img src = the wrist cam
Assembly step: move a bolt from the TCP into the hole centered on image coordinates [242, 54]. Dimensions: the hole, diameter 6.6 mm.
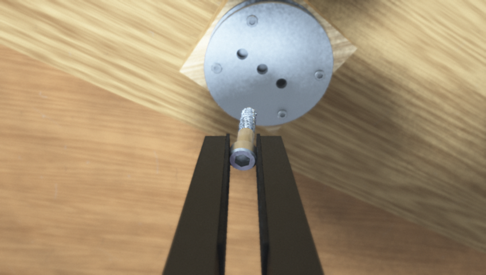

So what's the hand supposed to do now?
Tilt the bolt's back end 5° to the right, pivoting on its leading end. Move the bolt 2.6 mm to the left and 11.0 mm away from the viewer. Then push it straight in.
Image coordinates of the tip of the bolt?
x=249, y=113
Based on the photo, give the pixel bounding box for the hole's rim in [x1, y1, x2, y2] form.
[236, 48, 247, 59]
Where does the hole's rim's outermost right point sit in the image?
x=247, y=54
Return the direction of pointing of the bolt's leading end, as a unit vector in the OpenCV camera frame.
[0.09, -0.58, 0.81]
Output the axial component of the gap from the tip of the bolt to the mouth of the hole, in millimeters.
88.4 mm
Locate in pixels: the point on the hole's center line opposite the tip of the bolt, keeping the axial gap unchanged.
x=241, y=141
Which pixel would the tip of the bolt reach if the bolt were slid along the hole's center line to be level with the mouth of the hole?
x=246, y=34
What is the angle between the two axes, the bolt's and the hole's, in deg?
5°
